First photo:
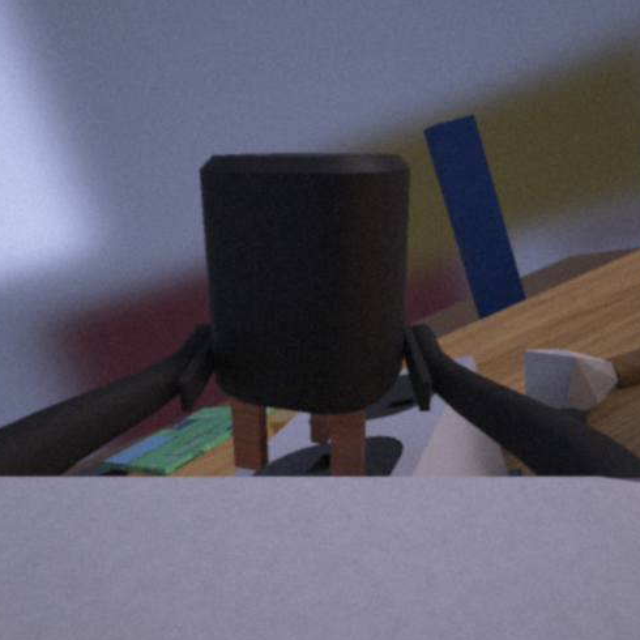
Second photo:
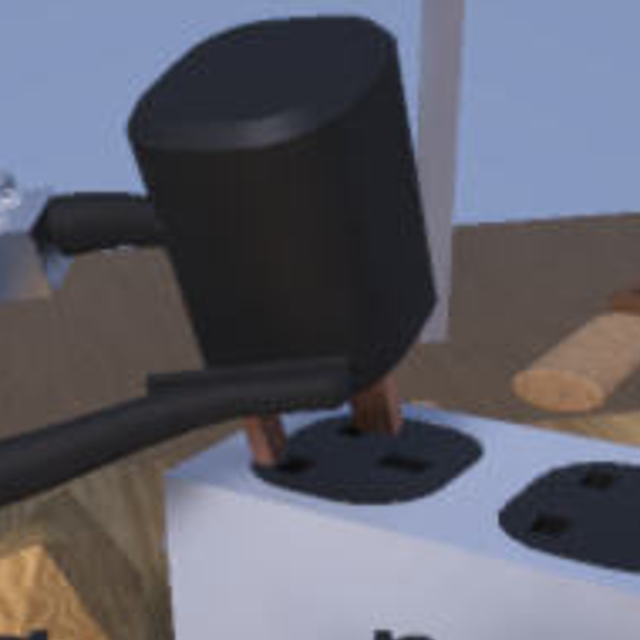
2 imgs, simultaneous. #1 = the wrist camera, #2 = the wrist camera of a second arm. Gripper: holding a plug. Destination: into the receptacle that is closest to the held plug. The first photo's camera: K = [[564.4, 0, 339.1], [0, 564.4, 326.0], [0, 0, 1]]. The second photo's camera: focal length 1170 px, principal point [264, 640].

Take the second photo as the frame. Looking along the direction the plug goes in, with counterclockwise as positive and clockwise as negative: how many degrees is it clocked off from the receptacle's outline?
4°
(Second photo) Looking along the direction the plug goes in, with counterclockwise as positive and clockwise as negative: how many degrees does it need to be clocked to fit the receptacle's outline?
-4°
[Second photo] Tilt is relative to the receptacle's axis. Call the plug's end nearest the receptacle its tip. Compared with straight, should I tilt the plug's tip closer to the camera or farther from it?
Closer to the camera.
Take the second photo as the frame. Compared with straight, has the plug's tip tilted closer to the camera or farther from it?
Farther from the camera.
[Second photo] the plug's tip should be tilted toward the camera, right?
yes
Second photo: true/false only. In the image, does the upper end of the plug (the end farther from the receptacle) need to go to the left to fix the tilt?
false
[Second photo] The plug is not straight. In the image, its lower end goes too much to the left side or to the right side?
right
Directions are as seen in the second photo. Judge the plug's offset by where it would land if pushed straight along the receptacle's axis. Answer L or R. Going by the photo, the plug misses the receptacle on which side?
L
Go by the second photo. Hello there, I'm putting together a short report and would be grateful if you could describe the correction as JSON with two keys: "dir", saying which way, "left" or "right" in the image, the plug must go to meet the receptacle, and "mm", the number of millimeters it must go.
{"dir": "right", "mm": 4.8}
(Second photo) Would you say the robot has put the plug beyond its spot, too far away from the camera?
No
